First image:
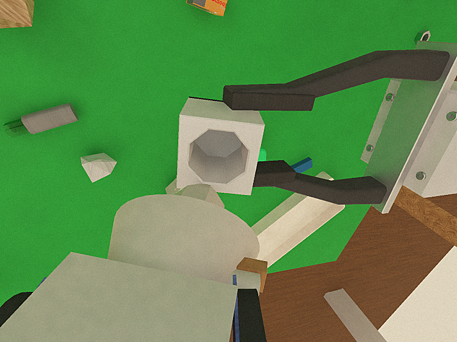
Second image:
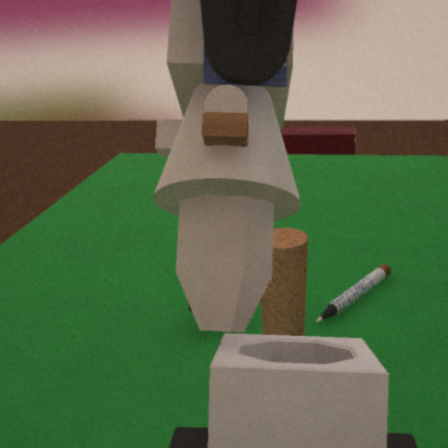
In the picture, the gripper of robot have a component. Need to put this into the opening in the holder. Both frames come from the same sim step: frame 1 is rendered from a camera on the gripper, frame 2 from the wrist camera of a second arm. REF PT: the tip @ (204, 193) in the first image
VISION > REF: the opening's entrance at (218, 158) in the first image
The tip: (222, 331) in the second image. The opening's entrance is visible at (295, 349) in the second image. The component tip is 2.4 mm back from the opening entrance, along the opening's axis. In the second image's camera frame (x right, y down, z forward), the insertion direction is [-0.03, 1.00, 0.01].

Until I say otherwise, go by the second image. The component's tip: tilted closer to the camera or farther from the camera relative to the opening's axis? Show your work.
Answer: If it were straight, the component would be seen about 80° from end-on
It's seen about 90° from end-on
Its back end leans 90 - 80 = 10° farther from the camera, so its tip points closer to the camera
Final answer: closer
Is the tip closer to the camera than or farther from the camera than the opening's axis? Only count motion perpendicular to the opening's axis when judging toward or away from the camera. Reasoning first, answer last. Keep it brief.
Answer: The second image: tip at (222, 331), opening at (295, 349)
The first image: tip at (204, 193), opening at (218, 158)
Let g be the gap along the axis, d the offset away from the second image's camera, and s the offset to the right in the second image
s ≈ -14.5 mm
In the second image it looks 2.9 mm out along the axis: 0.98 g + 0.2 d + 0.01 s = 2.9
In the first image it looks -4.6 mm across the axis (right is positive): -1.0 d + 0.05 s = -4.6
Solving: g = 2.3 mm, d = 3.9 mm
Final answer: farther
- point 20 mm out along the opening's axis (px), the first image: (216, 186)
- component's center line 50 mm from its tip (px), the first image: (151, 310)
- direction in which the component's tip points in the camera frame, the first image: [0.16, -0.44, 0.88]
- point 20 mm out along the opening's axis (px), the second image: (298, 246)
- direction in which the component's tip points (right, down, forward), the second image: [-0.04, 0.99, -0.16]
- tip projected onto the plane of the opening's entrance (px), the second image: (221, 343)
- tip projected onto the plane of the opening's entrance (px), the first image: (205, 190)
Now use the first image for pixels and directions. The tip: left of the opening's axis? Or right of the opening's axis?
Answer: left
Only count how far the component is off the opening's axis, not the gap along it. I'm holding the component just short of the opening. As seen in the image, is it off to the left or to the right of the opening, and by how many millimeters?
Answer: To the left, 3.9 mm
